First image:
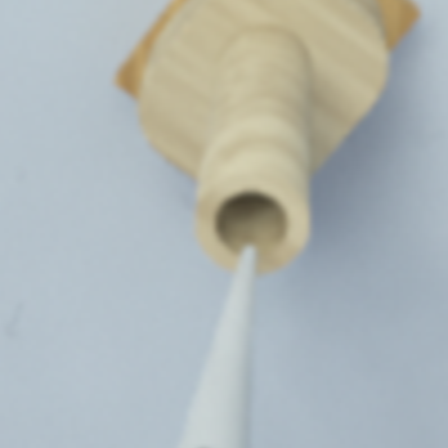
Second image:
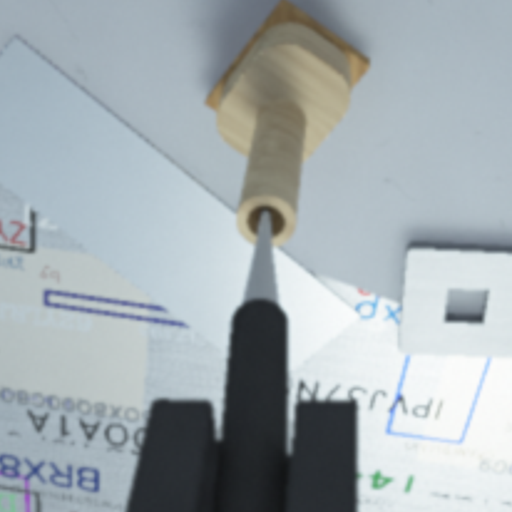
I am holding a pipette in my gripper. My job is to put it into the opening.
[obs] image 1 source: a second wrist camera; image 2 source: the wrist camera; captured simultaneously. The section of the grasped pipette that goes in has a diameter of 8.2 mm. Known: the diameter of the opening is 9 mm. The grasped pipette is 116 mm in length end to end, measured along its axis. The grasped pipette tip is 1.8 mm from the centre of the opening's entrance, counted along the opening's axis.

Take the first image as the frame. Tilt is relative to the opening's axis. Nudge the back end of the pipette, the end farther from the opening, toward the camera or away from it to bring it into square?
Toward the camera

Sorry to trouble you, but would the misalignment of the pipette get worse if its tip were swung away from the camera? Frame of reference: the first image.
No

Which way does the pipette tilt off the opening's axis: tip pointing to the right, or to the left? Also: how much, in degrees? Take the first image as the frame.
Right, 3°

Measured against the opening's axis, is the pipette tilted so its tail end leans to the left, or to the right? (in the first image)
Left

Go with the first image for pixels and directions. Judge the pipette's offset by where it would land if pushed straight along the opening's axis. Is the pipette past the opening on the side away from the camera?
Yes

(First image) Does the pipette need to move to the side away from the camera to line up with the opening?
No
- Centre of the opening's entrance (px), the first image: (251, 224)
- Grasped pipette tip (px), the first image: (249, 252)
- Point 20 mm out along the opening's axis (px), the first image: (245, 300)
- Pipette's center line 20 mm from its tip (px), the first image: (233, 343)
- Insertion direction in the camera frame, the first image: [0.03, -0.59, 0.80]
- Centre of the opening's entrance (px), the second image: (265, 222)
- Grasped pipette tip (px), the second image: (265, 214)
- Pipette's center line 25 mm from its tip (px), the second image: (262, 266)
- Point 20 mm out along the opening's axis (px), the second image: (258, 269)
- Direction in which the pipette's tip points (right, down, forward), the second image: [-0.03, -0.53, 0.85]
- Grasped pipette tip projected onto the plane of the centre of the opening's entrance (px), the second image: (266, 210)
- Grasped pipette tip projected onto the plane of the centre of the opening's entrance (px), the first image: (250, 246)
